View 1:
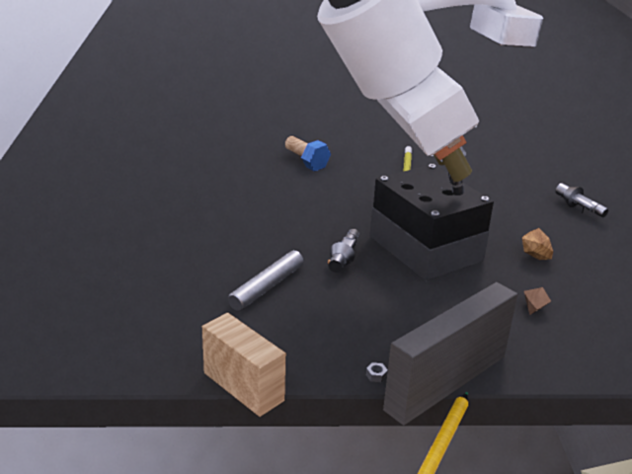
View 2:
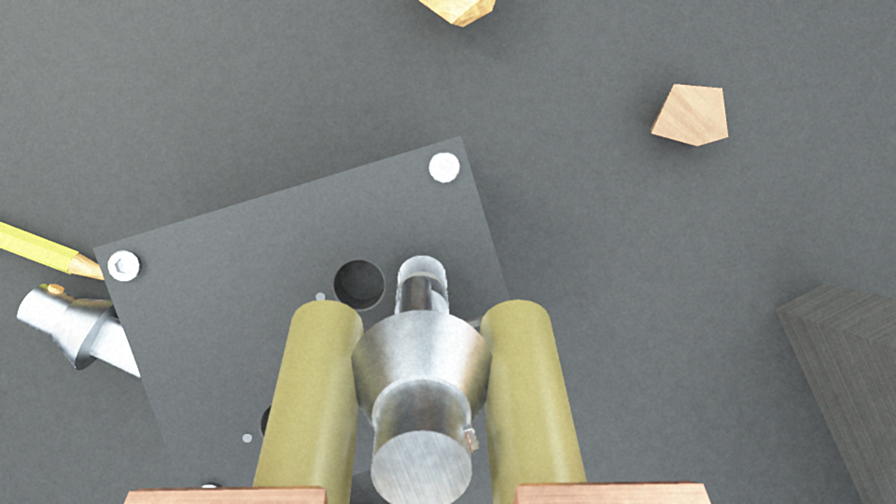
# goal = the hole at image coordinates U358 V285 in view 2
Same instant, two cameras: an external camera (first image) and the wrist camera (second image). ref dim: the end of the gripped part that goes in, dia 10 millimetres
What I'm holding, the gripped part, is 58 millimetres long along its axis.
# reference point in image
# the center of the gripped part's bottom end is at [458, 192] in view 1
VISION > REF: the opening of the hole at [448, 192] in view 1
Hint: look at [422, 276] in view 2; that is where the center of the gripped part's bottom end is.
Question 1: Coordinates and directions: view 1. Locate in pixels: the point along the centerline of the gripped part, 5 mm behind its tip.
[457, 187]
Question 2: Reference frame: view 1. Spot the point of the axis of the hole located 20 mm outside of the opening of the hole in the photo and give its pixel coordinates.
[451, 171]
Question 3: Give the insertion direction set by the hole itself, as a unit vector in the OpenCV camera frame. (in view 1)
[-0.04, 0.86, 0.52]
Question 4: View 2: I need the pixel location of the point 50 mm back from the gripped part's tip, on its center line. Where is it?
[421, 430]
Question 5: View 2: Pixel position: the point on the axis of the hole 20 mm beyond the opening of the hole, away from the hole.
[349, 300]
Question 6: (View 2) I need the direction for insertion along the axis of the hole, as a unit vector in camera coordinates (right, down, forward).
[-0.06, -0.09, 0.99]
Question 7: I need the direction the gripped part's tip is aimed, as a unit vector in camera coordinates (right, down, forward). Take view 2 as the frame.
[-0.04, -0.38, 0.93]
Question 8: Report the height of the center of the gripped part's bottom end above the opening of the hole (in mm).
7 mm
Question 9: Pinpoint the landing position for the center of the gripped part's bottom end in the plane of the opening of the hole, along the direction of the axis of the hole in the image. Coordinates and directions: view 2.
[421, 272]
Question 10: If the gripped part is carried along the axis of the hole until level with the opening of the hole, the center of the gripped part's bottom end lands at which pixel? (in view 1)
[457, 199]
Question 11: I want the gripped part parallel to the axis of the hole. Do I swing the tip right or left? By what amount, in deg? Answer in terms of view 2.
Left, 1.0°
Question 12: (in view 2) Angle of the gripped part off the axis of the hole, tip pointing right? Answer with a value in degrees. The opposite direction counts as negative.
1.0
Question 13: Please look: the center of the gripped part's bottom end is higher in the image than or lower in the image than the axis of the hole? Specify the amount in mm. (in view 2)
Higher, 3 mm
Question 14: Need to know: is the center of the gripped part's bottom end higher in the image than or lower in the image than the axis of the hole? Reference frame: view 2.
Higher
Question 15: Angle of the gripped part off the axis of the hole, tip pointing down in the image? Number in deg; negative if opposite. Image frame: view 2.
-16.7
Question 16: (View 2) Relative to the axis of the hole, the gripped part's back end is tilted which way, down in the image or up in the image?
Down
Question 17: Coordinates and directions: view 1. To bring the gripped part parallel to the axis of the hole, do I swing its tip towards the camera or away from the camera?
Towards
